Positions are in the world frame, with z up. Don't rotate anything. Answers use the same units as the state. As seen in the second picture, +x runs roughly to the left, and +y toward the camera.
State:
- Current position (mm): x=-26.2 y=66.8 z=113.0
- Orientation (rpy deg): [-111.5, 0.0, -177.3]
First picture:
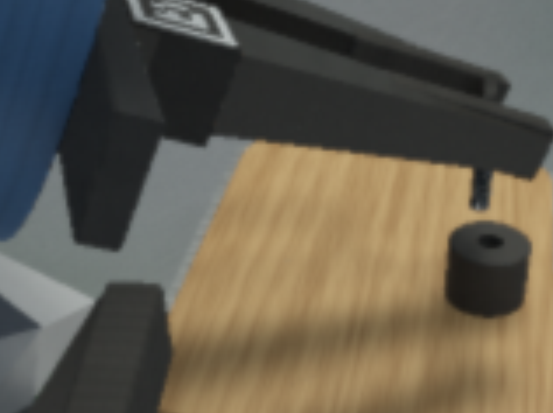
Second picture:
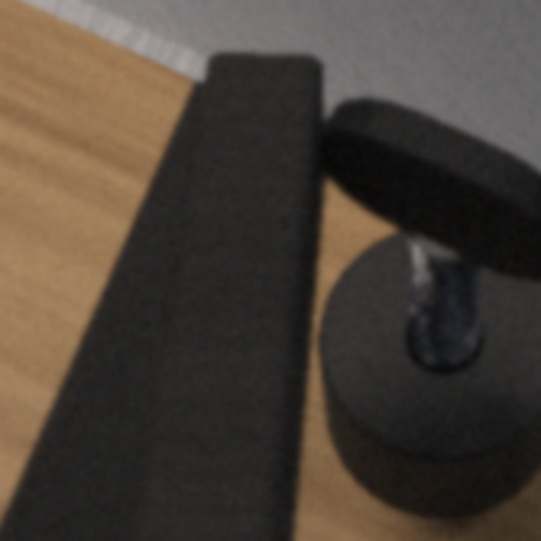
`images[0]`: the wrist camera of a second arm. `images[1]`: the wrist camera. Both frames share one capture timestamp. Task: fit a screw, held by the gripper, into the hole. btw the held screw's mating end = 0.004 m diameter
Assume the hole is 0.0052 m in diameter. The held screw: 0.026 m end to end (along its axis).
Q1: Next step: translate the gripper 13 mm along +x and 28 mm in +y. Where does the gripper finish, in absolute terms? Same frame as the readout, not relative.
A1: x=-13.2 y=94.8 z=113.0
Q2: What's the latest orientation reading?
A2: [-111.5, 0.0, -177.3]
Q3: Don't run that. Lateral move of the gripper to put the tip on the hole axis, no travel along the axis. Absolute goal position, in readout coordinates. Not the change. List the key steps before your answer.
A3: Now at x=-26.2 y=66.8 z=113.0
Move by x=0.1 y=-3.1 z=0.0
x: -26.2 + 0.1 = -26.1
y: 66.8 - 3.1 = 63.7
z: 113.0 + 0.0 = 113.0
=> x=-26.1 y=63.7 z=113.0
